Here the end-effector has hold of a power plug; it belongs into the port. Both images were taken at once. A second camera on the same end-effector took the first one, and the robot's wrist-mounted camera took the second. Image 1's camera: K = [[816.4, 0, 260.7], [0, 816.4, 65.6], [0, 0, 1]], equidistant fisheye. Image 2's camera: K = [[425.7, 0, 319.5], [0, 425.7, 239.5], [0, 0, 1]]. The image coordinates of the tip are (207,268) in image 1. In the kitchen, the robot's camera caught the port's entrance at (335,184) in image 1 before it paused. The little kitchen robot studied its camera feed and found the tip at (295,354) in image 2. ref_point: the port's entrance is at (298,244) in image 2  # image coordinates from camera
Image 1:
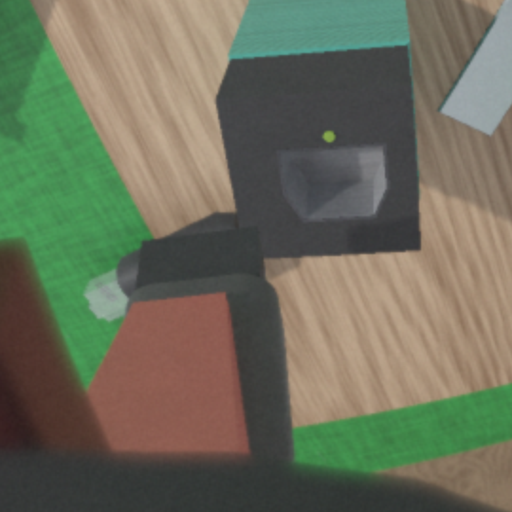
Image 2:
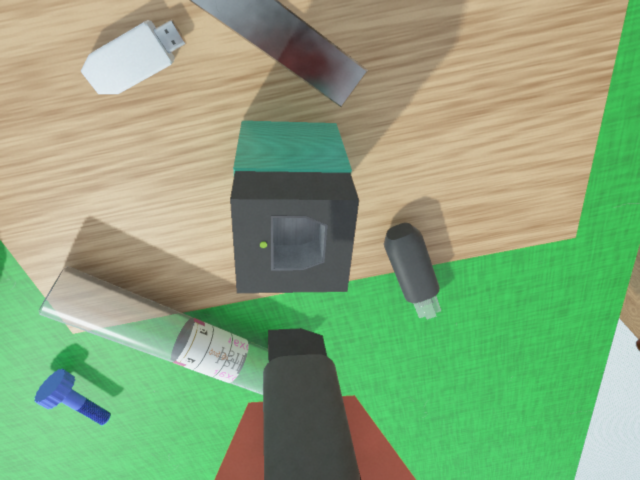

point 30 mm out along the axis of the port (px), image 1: (326,294)
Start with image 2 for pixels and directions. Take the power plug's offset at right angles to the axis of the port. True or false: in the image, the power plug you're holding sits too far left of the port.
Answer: True
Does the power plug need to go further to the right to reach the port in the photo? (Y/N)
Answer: Y
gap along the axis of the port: 24 mm
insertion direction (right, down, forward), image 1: [0.12, -0.42, 0.90]
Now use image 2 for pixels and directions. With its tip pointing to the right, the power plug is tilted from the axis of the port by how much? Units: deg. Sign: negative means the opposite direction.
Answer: -2.5
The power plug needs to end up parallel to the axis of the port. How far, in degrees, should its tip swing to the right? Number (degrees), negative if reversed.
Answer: 2.5
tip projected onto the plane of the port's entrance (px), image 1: (231,183)
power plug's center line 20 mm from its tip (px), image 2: (301,415)
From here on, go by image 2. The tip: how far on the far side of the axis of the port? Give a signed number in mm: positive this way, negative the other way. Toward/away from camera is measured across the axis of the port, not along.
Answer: 19
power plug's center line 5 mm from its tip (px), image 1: (207,289)
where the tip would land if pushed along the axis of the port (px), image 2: (292,292)
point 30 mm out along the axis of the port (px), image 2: (304,319)
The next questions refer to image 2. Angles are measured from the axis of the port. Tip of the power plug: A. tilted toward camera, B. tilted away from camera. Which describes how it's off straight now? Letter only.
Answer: B
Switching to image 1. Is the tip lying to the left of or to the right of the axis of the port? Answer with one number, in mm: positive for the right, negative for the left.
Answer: -18
